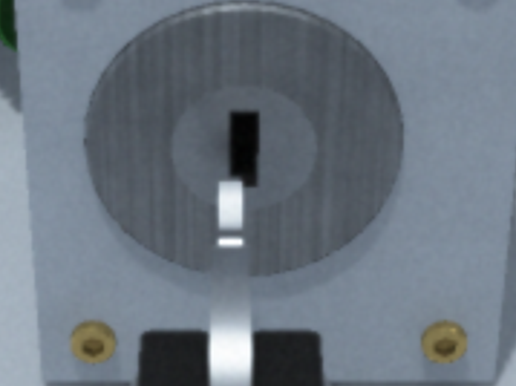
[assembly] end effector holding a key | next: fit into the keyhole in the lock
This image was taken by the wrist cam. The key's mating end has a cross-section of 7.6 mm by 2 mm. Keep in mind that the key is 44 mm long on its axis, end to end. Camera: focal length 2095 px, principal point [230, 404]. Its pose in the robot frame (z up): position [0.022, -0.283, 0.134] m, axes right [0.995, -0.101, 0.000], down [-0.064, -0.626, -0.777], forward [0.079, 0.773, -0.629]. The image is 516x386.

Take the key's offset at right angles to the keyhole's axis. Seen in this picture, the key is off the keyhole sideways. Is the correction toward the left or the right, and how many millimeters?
Toward the right, 1 mm
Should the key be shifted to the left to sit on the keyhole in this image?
No
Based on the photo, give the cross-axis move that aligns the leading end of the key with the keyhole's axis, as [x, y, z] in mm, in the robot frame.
[1.3, -0.1, 1.7]
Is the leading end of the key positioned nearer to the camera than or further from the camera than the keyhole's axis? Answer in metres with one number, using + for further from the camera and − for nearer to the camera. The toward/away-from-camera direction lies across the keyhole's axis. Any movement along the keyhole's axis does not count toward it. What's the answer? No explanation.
0.002
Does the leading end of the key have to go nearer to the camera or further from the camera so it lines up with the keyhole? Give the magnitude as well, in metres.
nearer, 0.002 m
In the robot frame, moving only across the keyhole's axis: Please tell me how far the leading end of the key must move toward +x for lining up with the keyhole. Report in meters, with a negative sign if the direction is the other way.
0.001
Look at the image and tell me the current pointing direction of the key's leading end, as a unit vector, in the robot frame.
[0.10, 0.99, 0.00]
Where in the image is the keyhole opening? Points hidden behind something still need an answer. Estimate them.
[243, 148]
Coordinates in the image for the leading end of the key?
[230, 187]
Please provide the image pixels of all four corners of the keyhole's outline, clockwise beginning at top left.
[229, 110], [259, 110], [258, 186], [229, 186]
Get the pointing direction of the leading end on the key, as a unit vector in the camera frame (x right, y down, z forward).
[0.00, -0.63, 0.78]
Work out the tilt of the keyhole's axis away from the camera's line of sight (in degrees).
32 deg
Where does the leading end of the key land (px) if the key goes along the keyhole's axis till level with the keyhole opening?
[230, 164]
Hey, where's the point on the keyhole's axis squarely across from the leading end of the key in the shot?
[244, 172]
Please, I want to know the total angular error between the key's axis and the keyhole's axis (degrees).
0 deg
